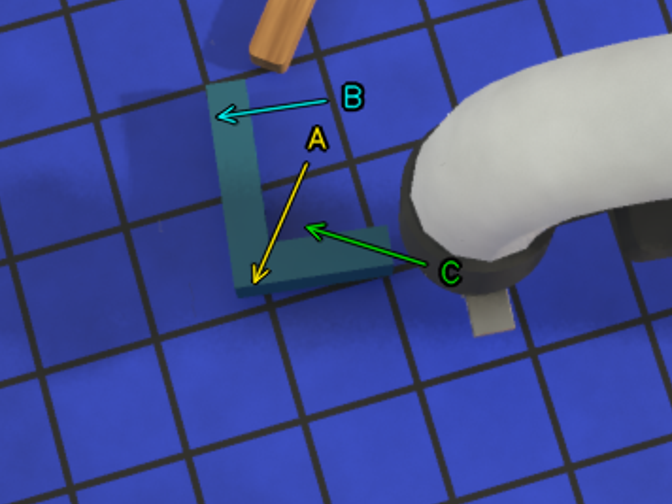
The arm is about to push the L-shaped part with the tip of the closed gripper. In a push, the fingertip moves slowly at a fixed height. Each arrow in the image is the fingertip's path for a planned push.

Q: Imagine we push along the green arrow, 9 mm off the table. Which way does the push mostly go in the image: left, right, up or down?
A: left

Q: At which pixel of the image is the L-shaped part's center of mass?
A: [273, 214]

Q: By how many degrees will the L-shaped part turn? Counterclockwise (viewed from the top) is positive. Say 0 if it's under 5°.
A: 0
